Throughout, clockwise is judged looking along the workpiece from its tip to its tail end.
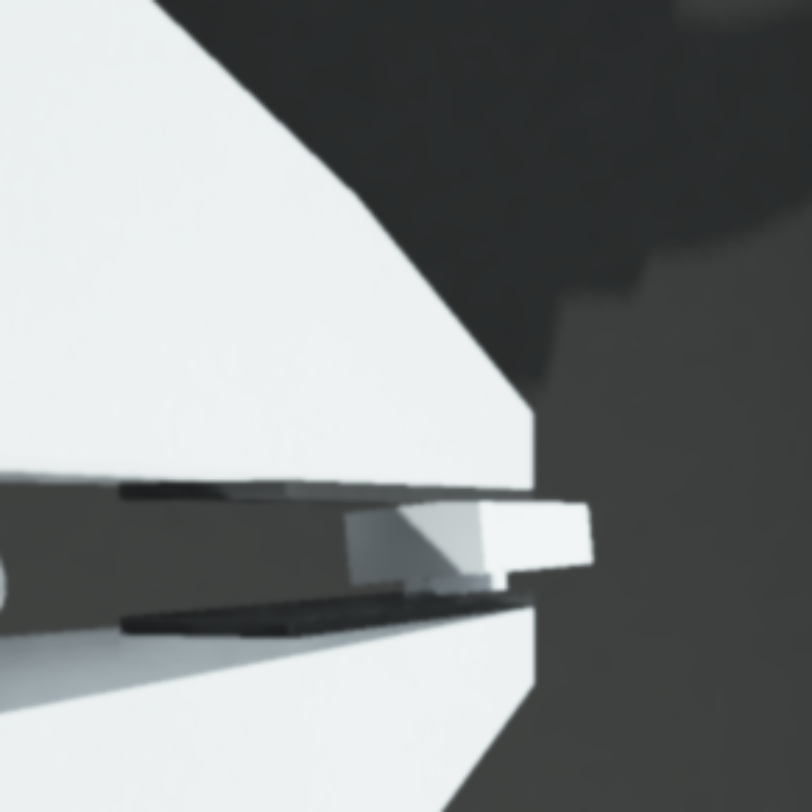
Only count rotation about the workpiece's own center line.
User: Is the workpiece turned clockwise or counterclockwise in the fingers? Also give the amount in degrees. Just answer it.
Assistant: clockwise, 6°
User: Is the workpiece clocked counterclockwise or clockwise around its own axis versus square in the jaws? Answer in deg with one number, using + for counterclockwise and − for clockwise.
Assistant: -6
